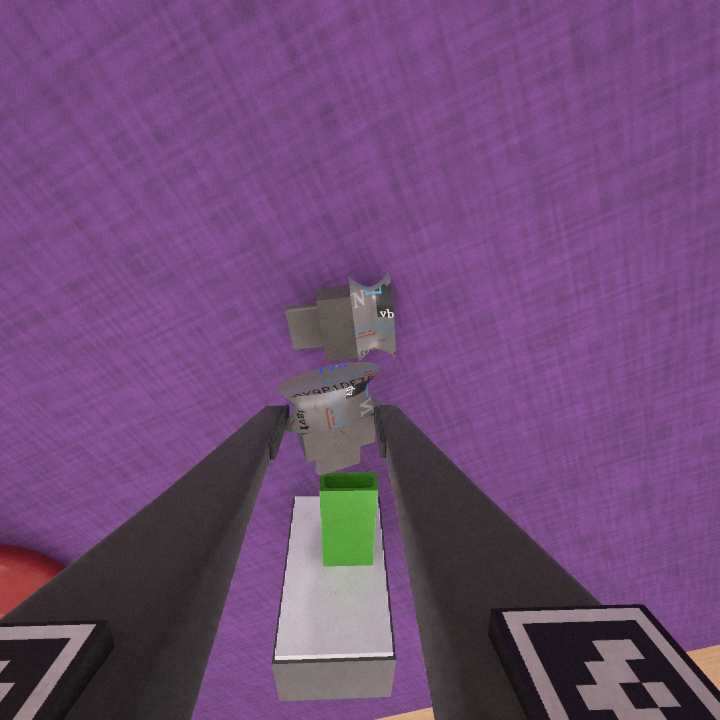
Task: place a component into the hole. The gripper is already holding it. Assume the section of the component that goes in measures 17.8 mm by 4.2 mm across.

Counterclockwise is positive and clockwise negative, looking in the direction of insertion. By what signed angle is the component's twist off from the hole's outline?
+19.5°
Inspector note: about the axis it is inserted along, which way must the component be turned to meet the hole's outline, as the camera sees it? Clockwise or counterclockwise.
clockwise
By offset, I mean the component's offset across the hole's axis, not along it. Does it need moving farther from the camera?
Yes.
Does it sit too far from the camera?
No.
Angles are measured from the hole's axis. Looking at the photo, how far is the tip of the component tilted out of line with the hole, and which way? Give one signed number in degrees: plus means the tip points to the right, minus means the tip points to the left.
3.8°
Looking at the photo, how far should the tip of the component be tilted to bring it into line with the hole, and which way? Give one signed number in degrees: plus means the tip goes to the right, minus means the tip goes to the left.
-3.8°
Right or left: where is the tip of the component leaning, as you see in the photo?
right
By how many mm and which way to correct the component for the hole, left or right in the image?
3.9 mm right
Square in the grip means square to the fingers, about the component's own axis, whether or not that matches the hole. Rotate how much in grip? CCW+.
-19.4°
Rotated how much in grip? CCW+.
+19.4°
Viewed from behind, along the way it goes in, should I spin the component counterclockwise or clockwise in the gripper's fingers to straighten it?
clockwise
